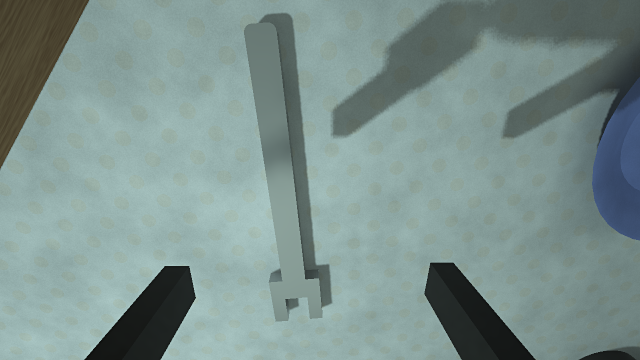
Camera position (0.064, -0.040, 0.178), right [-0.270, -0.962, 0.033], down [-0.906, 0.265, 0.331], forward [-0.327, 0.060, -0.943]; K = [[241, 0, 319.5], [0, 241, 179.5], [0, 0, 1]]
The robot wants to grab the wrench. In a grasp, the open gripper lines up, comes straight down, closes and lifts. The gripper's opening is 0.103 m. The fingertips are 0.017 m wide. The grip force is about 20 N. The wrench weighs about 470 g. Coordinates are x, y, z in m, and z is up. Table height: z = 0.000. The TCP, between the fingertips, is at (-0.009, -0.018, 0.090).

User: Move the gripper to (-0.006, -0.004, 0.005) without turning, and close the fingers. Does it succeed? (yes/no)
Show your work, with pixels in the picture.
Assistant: Open fingertips: (226, 200) and (359, 200)
Their height above the table: 0.005 m
Way in: clear.
The fingers overlap it by 0.007 m from their tips.
Width at the pads: 0.019 m
Once gripped, the pads press on it head-on.
Weight: about 470 g
Center of mass: (285, 212), 0.010 m horizontally from the middle of where it's gripped
The pads can hold that.
Answer: yes
